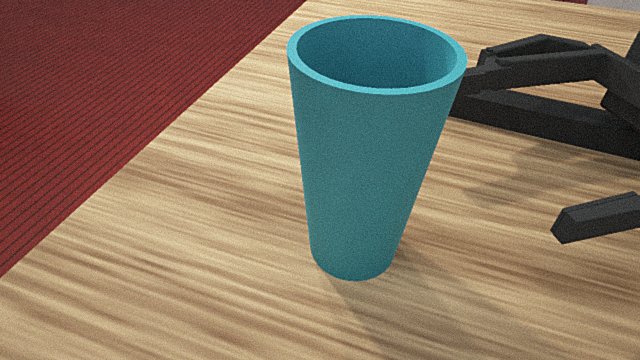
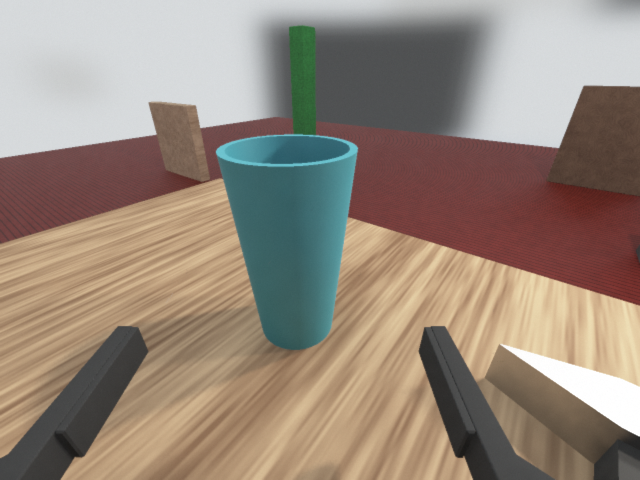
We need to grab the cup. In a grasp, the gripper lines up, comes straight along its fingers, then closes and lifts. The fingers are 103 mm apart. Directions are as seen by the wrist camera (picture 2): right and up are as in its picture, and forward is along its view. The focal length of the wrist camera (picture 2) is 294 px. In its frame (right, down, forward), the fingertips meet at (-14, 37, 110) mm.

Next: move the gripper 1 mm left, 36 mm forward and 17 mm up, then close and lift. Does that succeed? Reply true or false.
false

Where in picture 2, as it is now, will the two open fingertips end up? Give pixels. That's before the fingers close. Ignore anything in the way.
(186, 279) and (394, 279)

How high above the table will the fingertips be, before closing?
51 mm

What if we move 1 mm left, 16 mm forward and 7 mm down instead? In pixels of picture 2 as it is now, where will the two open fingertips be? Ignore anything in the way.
(163, 343) and (405, 343)

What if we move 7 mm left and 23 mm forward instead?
(158, 321) and (386, 321)

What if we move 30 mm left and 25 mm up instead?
(63, 272) and (339, 272)

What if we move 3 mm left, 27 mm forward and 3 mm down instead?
(172, 326) and (394, 326)

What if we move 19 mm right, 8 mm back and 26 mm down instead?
(184, 421) and (482, 421)

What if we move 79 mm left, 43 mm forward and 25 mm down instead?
(41, 360) and (239, 360)
